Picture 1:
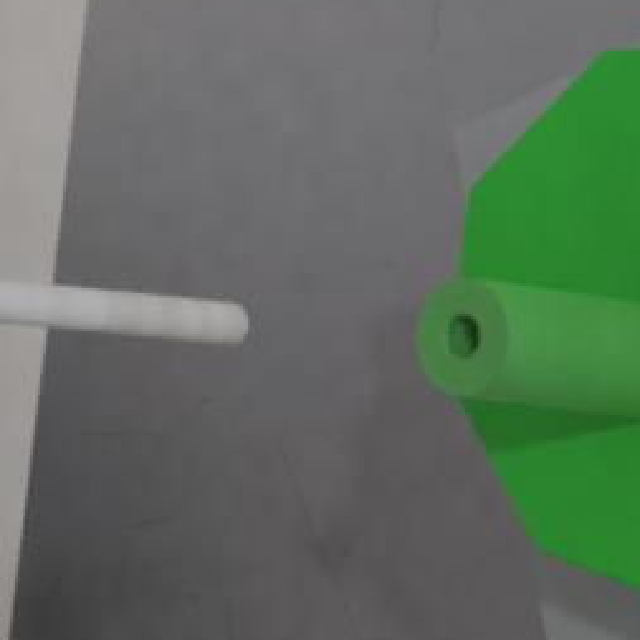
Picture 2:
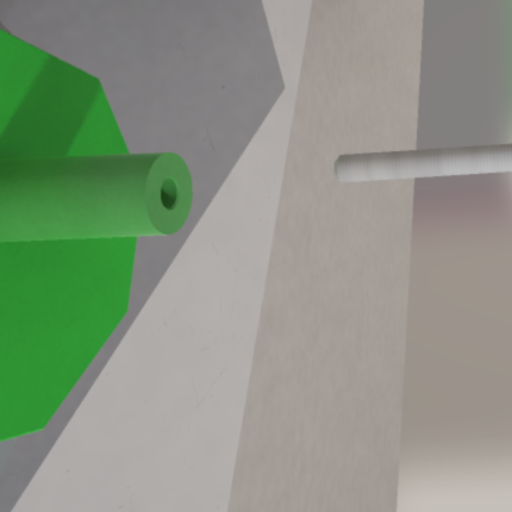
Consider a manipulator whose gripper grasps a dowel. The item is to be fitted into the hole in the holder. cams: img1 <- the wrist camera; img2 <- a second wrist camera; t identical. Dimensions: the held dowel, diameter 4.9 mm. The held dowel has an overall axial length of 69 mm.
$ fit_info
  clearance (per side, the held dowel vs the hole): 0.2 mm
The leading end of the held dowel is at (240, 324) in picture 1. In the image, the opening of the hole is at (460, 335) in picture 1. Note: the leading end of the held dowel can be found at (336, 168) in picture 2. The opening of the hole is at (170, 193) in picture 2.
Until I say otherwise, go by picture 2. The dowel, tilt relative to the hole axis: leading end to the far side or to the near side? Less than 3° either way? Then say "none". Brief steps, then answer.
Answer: If it were straight, the dowel would be seen about 73° from end-on
It's seen about 72° from end-on
Its back end leans 73 - 72 = 1° to the near side, so its leading end points to the far side
Final answer: none
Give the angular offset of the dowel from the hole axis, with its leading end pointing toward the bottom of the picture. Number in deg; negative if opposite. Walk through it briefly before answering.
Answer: Leading end at (336, 168)
20 mm back along its center line: (449, 161)
If it were straight, that would be at (449, 164)
The difference has a component of 2.7 px toward the top of the picture
At about 5.64 px/mm, that's 2.7 / 5.64 = 0.5 mm
Its back end leans asin(0.5 / 20) = 1° that way, so its leading end points toward the bottom of the picture
Final answer: 1
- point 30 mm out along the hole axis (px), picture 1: (243, 306)
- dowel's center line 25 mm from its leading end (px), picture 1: (47, 305)
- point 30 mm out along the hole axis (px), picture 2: (343, 185)
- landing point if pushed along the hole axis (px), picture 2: (171, 175)
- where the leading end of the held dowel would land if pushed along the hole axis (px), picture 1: (445, 352)
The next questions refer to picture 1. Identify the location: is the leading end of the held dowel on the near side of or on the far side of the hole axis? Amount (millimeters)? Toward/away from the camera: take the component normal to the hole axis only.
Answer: far side, 2.1 mm
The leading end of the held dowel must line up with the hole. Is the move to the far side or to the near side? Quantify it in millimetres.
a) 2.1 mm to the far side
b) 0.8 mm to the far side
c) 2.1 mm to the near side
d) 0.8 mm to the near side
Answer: c
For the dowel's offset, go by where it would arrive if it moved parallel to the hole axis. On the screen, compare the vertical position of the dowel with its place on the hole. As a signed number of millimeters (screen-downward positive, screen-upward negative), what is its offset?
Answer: +2.2 mm
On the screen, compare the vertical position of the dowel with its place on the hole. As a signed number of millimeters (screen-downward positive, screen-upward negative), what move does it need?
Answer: -2.2 mm
